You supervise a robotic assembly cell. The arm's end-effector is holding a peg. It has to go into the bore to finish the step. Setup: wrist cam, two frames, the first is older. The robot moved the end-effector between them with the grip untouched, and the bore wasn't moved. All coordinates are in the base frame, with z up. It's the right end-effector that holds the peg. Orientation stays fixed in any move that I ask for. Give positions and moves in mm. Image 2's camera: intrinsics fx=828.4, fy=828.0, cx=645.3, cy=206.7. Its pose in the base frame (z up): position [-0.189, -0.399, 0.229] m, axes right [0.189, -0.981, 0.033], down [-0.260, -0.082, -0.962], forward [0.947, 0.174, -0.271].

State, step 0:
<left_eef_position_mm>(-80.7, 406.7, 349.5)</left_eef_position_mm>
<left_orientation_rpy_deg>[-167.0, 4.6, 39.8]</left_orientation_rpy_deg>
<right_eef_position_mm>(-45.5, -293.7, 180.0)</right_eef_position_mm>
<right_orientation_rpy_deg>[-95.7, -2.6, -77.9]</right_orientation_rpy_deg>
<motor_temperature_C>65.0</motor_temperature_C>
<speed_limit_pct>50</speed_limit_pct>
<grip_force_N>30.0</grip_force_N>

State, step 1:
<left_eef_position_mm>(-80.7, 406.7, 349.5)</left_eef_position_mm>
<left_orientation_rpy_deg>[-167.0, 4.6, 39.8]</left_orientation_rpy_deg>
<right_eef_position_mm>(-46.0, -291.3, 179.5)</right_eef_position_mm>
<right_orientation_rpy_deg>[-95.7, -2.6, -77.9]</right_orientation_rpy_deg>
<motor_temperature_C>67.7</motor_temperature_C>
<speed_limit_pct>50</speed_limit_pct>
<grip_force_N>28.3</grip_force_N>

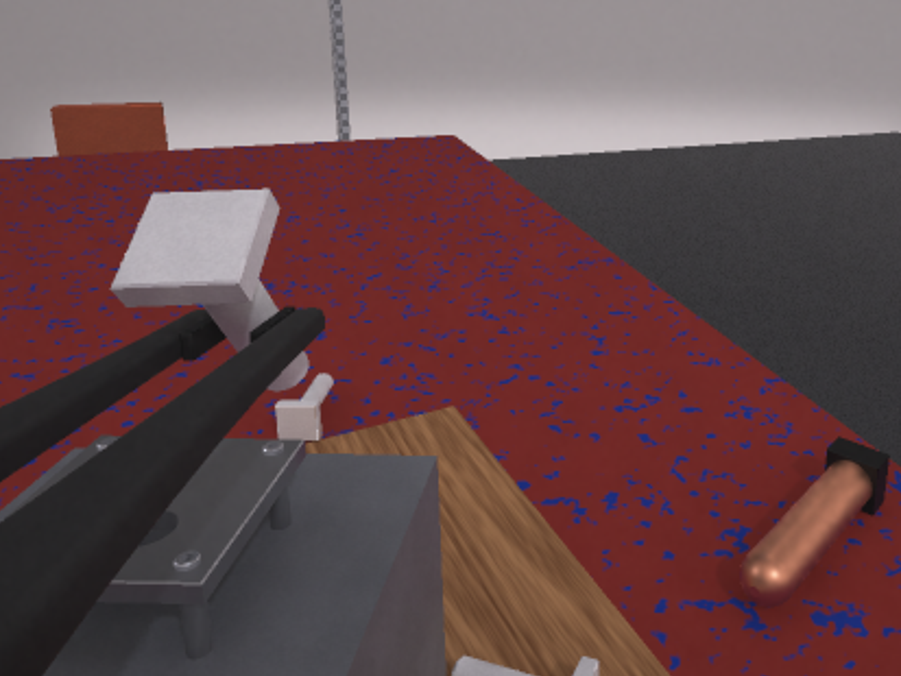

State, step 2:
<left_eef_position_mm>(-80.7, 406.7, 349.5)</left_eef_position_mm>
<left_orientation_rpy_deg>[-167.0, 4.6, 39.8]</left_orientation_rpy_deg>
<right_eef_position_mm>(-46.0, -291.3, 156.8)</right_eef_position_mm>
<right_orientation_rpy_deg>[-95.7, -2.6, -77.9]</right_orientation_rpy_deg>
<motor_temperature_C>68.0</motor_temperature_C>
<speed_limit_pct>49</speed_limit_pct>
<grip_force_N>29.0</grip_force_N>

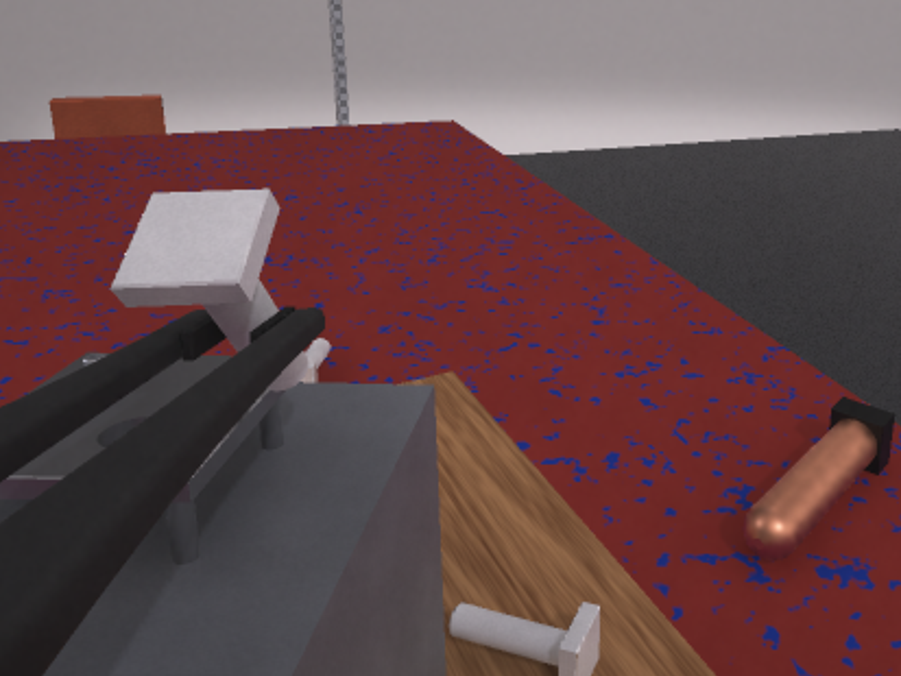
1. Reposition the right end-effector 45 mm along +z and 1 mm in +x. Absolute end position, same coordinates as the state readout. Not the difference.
(-45.0, -291.3, 201.8)
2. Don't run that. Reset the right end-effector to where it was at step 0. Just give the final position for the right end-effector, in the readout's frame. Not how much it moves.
(-45.5, -293.7, 180.0)
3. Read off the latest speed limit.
49%
